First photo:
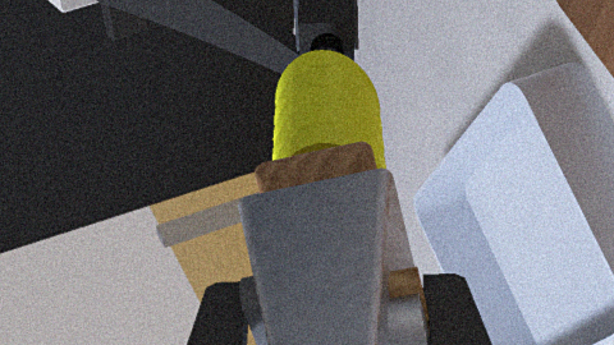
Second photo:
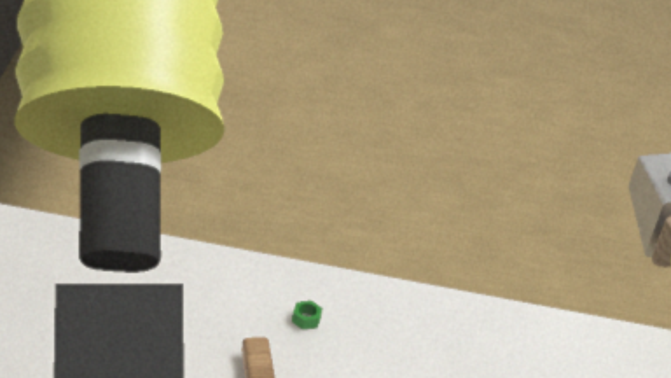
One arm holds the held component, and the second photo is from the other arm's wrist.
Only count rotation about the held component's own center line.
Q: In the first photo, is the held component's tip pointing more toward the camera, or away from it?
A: away

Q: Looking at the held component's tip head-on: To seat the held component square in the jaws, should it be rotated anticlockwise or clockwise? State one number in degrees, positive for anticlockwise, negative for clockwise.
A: 11

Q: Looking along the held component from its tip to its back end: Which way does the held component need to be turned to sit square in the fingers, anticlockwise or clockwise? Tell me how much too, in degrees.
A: anticlockwise, 11°

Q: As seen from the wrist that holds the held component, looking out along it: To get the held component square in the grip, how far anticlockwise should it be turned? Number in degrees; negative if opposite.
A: -11
